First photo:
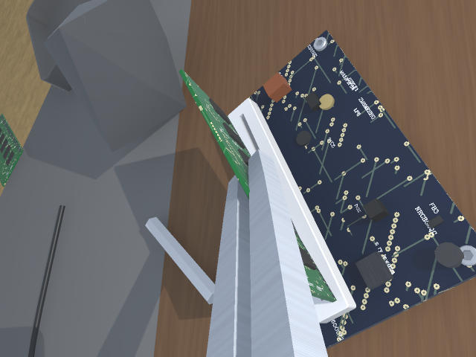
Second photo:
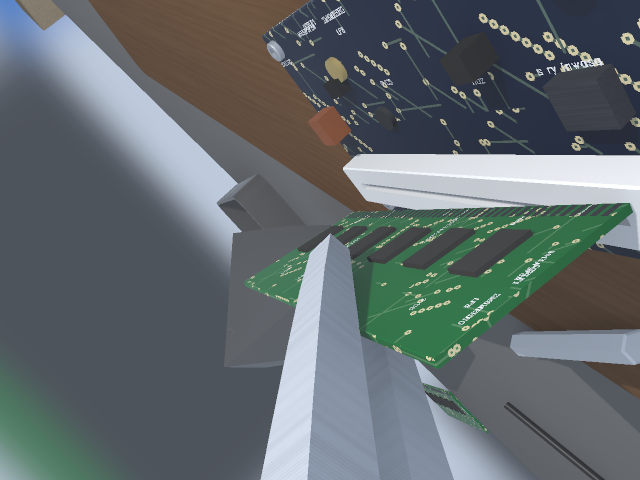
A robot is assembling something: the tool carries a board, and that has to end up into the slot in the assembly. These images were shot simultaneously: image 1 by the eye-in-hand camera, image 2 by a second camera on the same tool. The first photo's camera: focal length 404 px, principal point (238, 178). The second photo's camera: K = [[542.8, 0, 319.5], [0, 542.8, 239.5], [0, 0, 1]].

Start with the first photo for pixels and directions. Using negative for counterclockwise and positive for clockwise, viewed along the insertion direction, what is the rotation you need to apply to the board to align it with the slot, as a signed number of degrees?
+5°
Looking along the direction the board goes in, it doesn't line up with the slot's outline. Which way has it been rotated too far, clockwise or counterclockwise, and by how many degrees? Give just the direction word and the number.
counterclockwise 5
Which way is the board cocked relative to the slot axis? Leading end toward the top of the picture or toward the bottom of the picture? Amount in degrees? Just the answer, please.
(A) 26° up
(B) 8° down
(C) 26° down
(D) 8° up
B
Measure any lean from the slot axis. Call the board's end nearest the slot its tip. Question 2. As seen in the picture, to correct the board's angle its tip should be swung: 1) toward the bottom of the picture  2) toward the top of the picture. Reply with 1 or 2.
2
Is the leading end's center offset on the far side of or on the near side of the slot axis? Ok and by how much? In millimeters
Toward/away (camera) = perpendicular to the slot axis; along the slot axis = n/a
2 mm to the near side
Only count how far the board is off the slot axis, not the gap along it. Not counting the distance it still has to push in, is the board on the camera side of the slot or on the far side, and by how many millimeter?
On the camera side, 2 mm.
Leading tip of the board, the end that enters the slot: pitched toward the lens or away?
Away
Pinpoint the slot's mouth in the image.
(276, 193)
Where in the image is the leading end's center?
(273, 196)
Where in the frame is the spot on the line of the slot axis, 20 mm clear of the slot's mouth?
(247, 180)
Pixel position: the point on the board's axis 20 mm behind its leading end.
(254, 180)
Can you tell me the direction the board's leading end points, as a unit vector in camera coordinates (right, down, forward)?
[0.42, 0.33, 0.85]
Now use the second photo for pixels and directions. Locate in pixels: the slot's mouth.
(450, 197)
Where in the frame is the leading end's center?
(446, 211)
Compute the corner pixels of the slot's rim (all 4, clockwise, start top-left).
(362, 183), (616, 213), (622, 225), (366, 189)
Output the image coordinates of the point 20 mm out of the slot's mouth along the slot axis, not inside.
(391, 256)
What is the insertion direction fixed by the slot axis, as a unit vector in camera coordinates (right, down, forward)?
[0.71, -0.68, 0.18]
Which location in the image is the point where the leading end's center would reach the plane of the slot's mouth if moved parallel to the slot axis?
(458, 198)
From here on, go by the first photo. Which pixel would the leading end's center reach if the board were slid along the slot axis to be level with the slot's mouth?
(279, 199)
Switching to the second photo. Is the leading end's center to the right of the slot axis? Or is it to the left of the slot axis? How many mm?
1 mm right
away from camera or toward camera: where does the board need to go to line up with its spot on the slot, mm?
away from camera, 3 mm
